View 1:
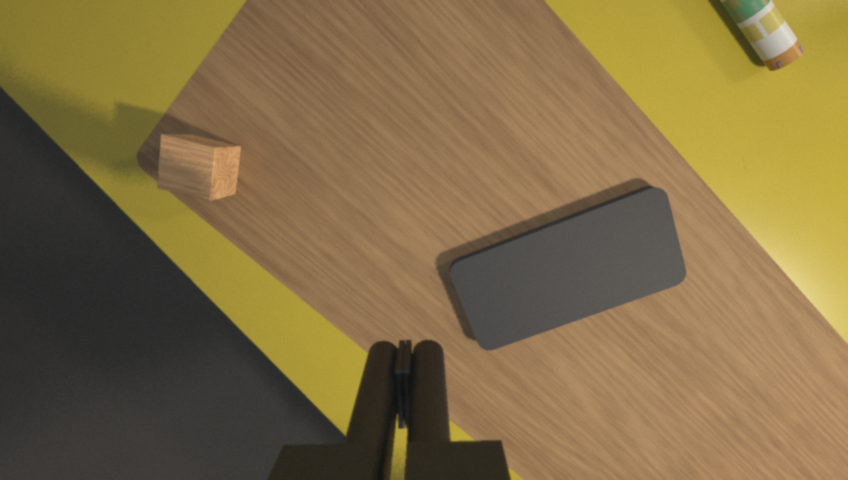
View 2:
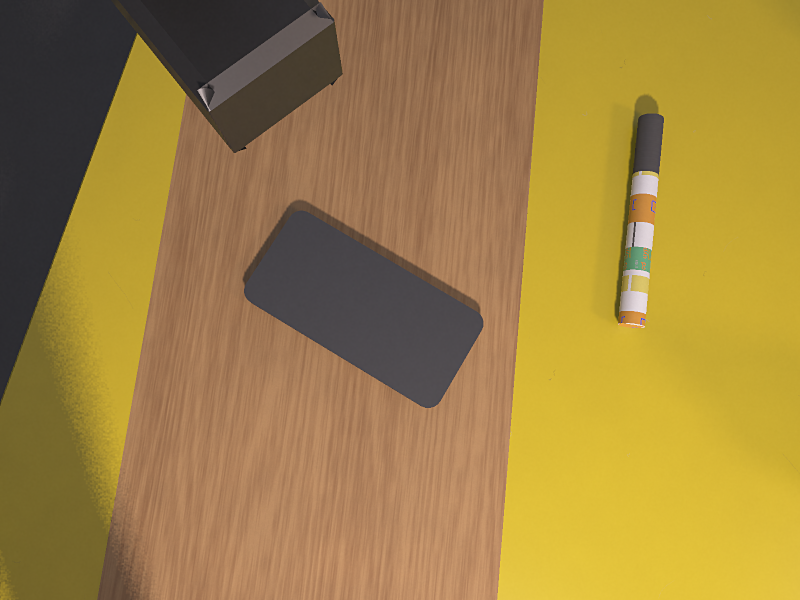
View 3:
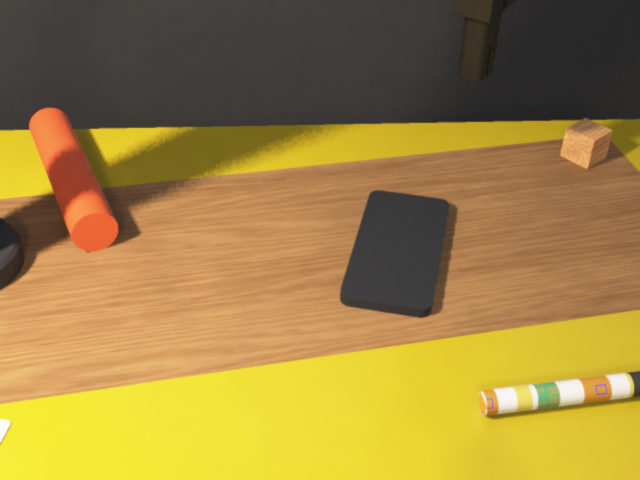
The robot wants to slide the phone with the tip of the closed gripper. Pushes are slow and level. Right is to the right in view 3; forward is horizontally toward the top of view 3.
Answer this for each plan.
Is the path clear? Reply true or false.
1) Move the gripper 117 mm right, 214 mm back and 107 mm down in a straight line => false
